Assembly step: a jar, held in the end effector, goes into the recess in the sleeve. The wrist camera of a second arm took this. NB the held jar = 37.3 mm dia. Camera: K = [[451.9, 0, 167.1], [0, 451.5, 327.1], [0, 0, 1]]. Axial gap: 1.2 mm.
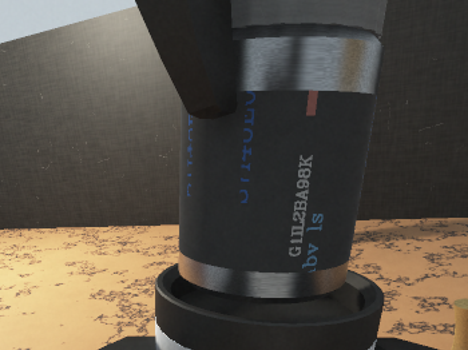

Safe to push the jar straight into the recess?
Yes. It's lined up and straight, so push it straight in.
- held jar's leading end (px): (259, 278)
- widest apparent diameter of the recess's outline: 196 px
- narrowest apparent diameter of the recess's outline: 58 px
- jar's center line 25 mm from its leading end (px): (269, 164)
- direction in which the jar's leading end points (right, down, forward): [0.00, 0.92, 0.40]
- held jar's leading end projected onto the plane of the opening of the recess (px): (258, 283)
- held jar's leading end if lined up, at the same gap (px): (265, 276)
